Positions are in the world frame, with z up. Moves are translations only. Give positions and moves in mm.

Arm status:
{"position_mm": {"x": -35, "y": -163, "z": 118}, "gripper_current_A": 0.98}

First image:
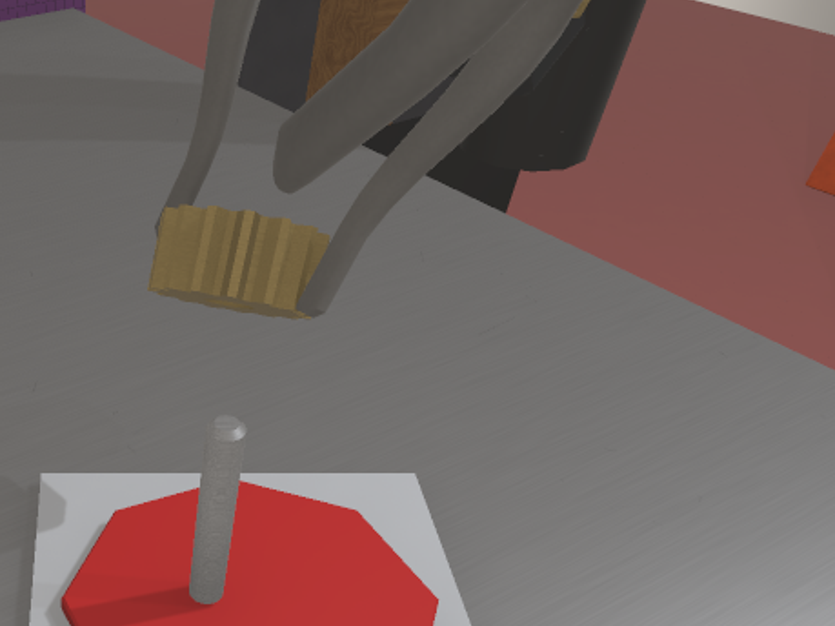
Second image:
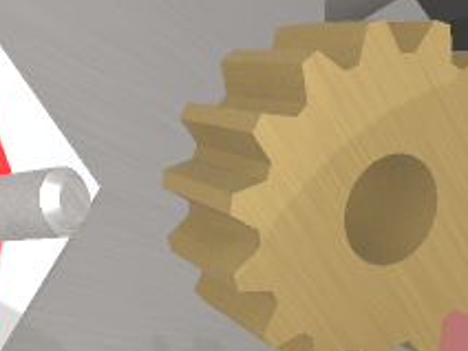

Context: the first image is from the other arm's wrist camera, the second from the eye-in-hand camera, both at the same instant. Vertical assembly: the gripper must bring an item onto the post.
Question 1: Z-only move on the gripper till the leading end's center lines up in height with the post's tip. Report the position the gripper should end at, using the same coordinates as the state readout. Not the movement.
{"x": -35, "y": -163, "z": 83}
